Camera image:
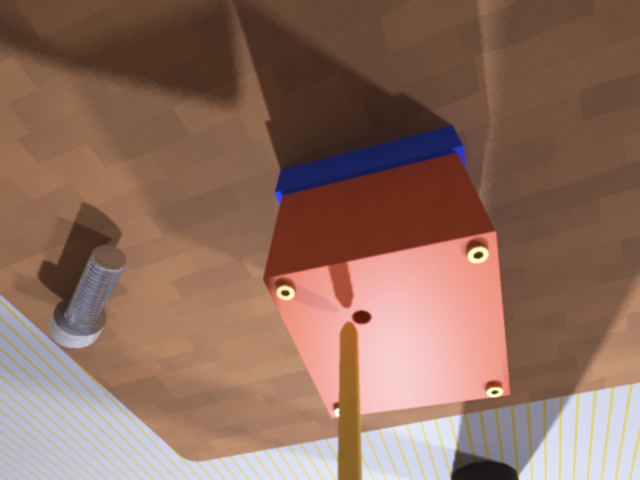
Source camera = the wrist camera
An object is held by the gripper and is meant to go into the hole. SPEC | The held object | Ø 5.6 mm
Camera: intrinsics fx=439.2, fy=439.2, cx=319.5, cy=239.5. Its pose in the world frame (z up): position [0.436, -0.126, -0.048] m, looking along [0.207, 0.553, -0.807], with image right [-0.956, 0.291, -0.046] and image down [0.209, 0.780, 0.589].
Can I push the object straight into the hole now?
No. Move the object 4.0 mm right and 0.9 mm away from the camera. Then slide it straight in.
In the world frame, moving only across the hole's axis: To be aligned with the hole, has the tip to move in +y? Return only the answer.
Yes
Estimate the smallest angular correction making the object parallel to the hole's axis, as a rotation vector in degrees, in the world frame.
[0, 0, 0]
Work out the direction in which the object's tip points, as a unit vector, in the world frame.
[0.00, 0.00, -1.00]
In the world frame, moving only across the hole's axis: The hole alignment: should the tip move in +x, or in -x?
-x
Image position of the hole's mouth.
(361, 317)
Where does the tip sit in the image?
(348, 324)
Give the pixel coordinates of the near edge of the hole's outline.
(361, 310)
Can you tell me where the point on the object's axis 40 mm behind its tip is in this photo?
(349, 450)
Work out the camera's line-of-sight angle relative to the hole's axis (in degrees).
46.1 degrees
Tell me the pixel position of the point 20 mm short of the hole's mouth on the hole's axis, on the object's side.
(363, 369)
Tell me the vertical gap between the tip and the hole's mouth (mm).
3.9 mm
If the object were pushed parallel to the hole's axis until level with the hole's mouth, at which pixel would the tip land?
(348, 315)
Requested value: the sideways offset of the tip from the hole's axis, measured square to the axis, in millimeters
4.1 mm
